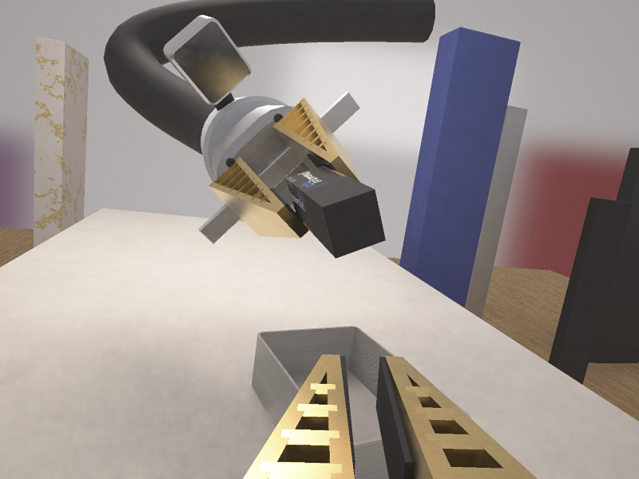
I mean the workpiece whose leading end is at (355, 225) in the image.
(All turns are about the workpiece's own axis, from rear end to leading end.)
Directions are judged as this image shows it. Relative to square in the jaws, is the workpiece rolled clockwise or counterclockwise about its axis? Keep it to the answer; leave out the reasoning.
Clockwise
